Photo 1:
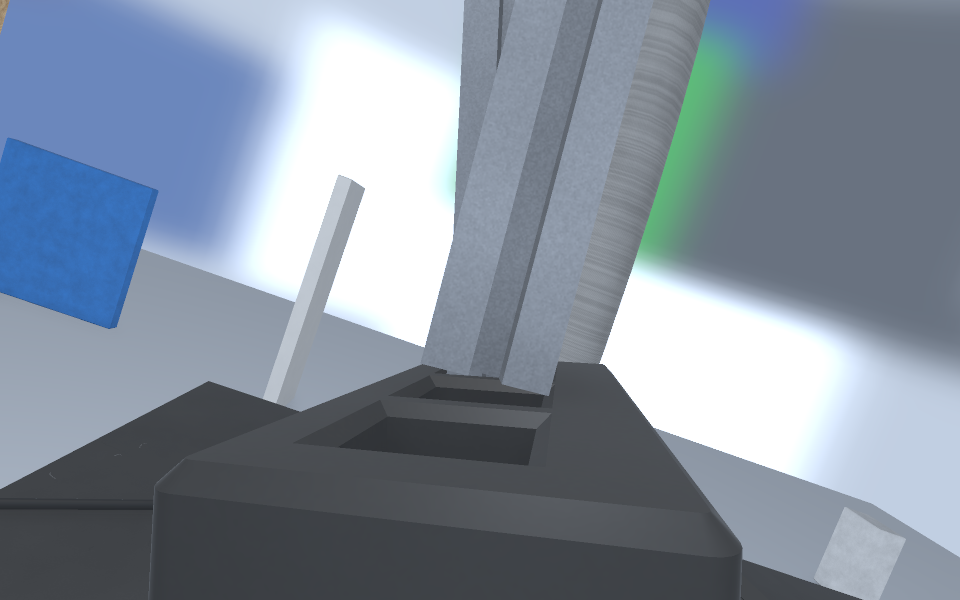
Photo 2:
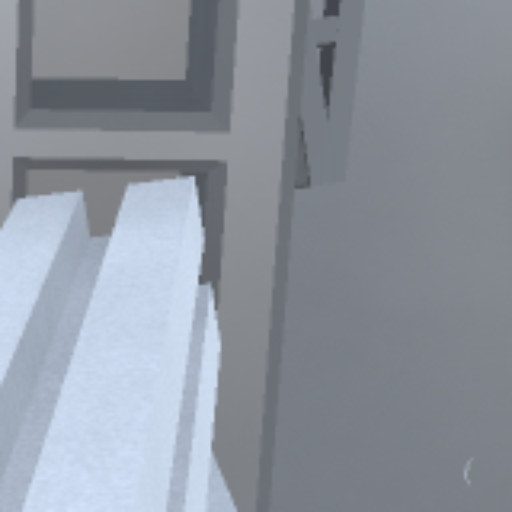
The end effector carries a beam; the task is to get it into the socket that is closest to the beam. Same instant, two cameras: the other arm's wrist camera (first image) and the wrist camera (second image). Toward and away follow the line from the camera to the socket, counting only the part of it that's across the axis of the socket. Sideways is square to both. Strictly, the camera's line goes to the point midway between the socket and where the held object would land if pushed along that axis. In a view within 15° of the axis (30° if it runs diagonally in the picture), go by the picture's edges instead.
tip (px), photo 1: x=481, y=369
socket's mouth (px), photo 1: x=481, y=389
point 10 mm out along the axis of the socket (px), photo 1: x=483, y=330
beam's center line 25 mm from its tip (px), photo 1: x=519, y=226
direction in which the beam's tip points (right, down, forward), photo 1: [-0.25, 0.97, 0.01]
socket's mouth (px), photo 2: x=115, y=261
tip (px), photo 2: x=119, y=271
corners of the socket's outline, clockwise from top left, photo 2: x=29, y=173, x=210, y=176, x=199, y=347, x=22, y=344
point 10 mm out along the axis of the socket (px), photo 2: x=126, y=289
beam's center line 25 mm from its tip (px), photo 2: x=96, y=350
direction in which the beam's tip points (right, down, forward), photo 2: [0.21, -0.25, 0.95]
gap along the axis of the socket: 3.3 mm
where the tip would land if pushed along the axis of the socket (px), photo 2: x=115, y=262
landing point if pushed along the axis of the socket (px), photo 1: x=481, y=389
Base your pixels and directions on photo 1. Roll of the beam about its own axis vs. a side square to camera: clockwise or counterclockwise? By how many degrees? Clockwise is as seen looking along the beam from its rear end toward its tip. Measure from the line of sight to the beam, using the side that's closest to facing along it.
5° counterclockwise
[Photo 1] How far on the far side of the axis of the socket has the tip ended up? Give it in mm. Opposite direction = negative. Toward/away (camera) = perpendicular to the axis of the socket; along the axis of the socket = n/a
0.1
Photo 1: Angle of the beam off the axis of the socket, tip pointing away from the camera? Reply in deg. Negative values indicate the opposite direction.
1
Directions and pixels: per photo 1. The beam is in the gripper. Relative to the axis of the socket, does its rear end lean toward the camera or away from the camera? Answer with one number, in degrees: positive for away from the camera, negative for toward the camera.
-1
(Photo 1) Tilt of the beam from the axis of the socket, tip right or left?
left
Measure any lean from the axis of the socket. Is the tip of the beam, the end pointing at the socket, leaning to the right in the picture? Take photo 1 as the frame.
No
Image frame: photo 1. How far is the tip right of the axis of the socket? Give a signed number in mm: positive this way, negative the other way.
0.0
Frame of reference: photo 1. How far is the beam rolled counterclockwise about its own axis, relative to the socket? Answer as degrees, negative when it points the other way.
12
